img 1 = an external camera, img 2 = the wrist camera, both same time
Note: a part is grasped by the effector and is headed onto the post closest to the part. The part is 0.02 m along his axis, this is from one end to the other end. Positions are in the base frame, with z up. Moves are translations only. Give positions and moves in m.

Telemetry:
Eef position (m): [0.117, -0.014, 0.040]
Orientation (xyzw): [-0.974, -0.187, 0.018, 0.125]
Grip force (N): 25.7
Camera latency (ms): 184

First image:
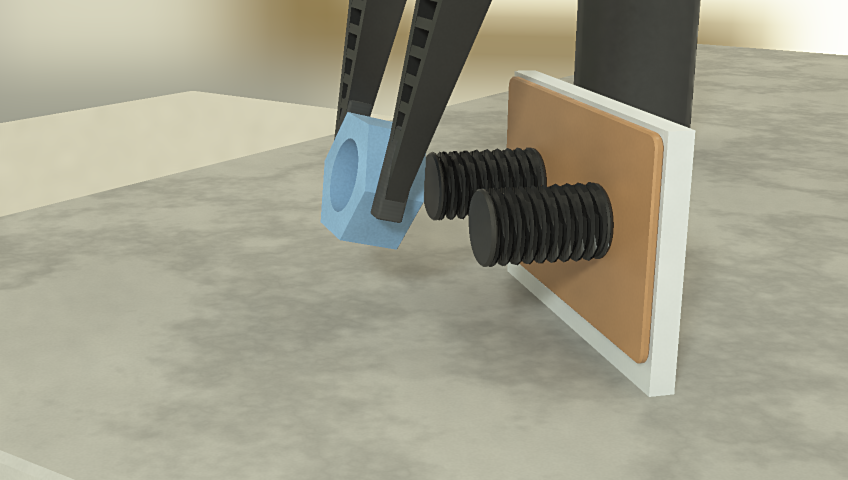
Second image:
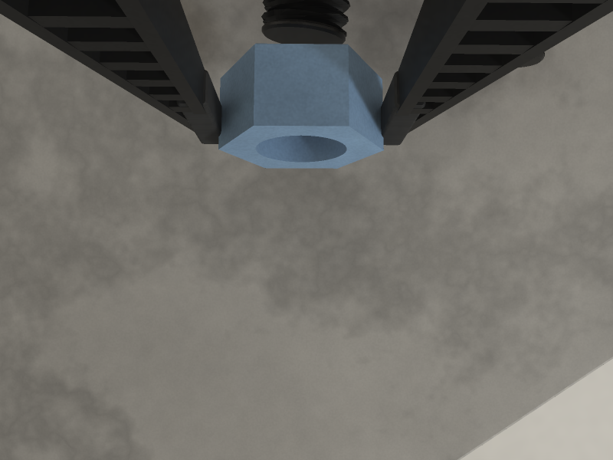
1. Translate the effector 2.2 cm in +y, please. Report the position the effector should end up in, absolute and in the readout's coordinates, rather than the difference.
[0.117, 0.008, 0.040]
